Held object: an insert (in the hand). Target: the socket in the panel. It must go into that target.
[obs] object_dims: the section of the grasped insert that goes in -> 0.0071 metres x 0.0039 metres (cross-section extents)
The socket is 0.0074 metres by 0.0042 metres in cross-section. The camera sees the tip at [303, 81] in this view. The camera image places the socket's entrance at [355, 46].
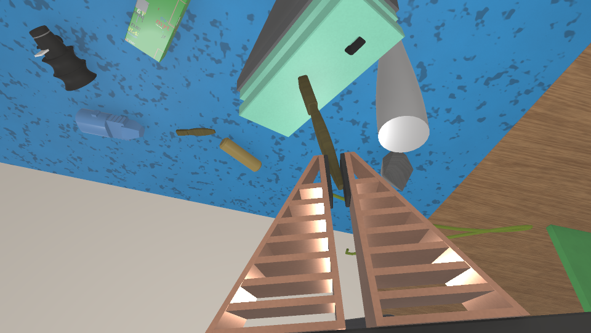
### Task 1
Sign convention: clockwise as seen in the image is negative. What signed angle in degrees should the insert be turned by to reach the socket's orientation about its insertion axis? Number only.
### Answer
-44
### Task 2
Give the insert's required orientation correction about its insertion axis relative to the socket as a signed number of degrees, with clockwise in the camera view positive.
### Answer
44°
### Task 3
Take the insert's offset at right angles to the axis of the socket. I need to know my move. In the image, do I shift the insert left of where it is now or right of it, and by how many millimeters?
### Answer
Right of it, 21.2 mm
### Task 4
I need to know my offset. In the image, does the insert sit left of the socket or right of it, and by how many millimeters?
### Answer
Left of it, 21.2 mm
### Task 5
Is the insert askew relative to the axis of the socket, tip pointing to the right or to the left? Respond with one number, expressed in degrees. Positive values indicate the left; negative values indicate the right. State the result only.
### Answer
10
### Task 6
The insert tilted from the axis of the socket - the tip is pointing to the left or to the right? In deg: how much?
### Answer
10° left
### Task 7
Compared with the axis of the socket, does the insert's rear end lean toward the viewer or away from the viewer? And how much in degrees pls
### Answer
8° away
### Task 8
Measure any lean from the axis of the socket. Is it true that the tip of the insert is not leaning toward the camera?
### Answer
No
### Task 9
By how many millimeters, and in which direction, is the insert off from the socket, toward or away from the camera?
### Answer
10.0 mm away from the camera
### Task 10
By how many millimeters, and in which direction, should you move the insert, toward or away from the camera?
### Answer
10.0 mm toward the camera
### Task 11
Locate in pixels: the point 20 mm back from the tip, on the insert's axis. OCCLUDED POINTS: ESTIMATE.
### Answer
[317, 122]
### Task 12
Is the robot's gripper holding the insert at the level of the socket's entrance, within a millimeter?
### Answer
yes
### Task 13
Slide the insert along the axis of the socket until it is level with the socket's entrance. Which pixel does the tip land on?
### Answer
[302, 80]
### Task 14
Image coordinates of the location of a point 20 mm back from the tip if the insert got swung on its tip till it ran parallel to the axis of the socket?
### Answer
[307, 120]
